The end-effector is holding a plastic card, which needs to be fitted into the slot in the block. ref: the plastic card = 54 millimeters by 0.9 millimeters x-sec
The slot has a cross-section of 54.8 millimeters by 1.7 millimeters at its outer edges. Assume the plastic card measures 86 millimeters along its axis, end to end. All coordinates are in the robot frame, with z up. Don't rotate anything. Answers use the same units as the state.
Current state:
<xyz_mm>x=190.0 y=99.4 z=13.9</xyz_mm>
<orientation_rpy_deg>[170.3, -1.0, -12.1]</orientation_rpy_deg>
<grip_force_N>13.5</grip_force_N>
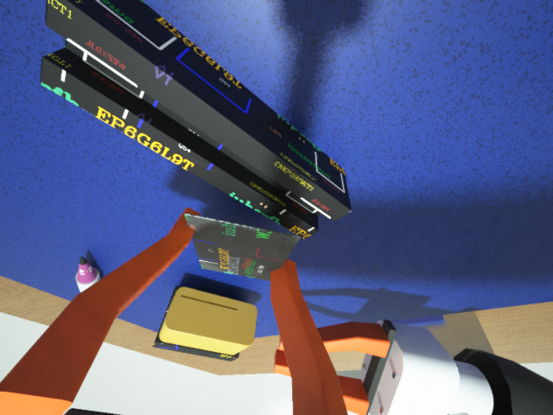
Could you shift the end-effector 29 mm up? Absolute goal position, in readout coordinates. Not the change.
x=190.0 y=99.4 z=42.9
